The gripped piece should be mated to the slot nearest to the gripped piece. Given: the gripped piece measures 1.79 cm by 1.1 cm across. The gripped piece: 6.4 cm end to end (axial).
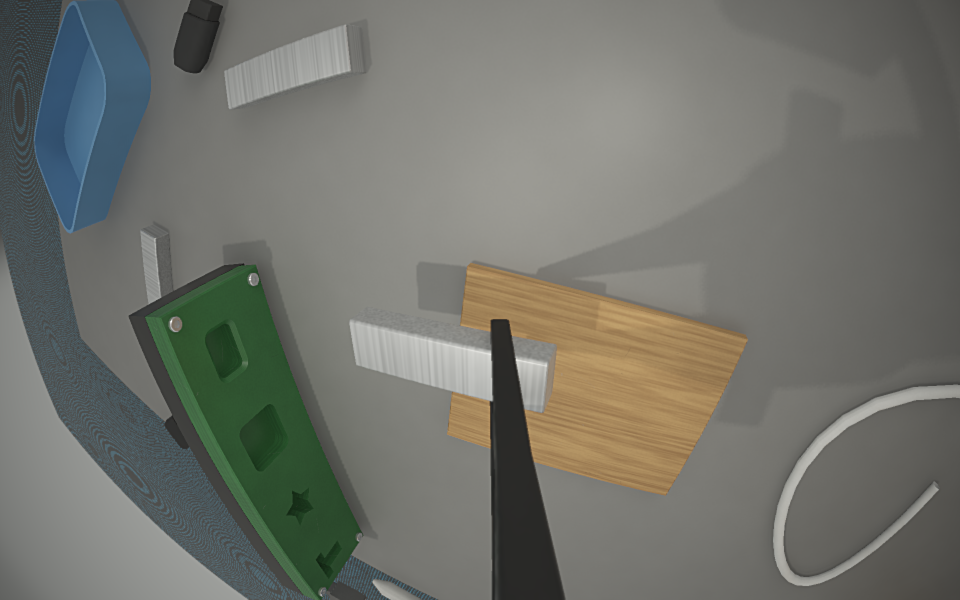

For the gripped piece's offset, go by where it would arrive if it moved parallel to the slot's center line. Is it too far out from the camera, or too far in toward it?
Too far in toward the camera, 2 mm.

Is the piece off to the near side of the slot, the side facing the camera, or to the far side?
near

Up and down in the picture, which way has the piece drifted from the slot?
Up

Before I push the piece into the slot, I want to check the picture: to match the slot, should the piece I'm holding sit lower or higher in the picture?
lower

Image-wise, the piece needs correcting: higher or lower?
Lower

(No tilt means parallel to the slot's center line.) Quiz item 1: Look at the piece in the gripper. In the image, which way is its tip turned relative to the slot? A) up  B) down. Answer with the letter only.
A

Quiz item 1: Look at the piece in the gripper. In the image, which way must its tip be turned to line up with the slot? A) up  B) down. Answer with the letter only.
B

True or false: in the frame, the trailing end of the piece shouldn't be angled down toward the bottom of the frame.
True

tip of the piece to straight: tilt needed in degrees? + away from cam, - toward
+2°

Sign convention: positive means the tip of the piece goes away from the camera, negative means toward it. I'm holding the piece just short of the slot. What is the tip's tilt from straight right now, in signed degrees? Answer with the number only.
-2
